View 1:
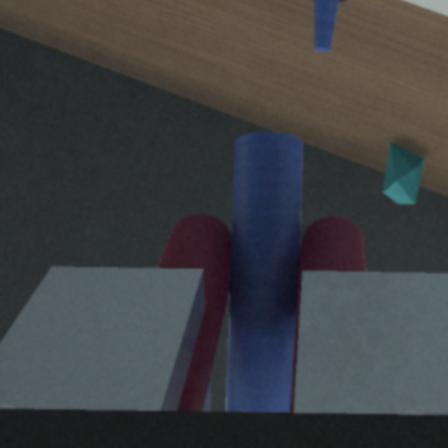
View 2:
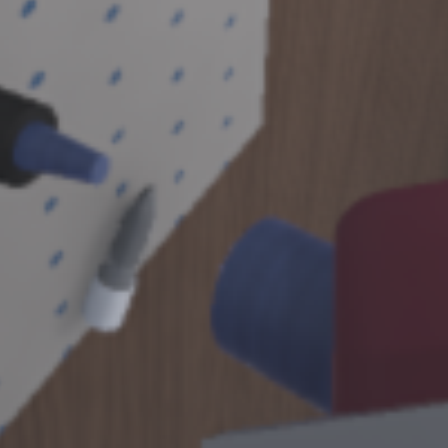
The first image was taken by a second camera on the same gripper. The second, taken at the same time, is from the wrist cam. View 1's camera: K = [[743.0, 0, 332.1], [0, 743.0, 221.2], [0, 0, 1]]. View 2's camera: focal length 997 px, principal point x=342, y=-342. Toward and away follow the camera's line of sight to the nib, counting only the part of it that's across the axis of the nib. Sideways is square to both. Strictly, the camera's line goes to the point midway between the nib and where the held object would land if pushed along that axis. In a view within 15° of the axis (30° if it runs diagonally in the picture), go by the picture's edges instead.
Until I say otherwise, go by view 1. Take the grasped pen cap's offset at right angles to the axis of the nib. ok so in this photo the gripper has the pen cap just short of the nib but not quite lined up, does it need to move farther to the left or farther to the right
farther to the right

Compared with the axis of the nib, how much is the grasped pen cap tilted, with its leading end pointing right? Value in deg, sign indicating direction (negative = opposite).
-3

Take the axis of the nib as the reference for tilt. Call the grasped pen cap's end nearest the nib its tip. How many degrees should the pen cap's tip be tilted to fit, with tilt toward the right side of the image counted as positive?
3°

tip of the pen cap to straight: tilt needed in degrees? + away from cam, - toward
-8°

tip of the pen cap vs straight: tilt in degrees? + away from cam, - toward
+8°

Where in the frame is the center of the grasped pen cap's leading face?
x=269, y=141

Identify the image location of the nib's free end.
x=322, y=49

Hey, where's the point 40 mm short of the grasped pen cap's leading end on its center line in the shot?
x=262, y=370

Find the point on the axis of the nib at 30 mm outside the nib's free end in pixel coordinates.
x=309, y=217

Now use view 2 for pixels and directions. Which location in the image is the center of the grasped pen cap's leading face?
x=252, y=283

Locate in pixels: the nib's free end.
x=100, y=170

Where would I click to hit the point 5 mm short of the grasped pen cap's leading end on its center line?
x=291, y=304

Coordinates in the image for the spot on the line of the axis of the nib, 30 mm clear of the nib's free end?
x=360, y=261

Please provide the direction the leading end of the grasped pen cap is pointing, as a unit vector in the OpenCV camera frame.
[-0.80, -0.02, 0.60]

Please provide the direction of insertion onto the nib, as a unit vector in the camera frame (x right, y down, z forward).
[-0.88, -0.03, 0.47]

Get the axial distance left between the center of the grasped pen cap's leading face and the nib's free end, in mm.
17.1 mm

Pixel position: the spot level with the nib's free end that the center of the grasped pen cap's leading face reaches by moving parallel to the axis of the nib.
x=116, y=230

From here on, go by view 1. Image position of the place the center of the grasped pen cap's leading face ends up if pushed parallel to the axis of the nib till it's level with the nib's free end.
x=277, y=45

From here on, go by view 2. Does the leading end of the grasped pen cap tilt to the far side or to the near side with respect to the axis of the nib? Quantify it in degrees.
far side, 7°
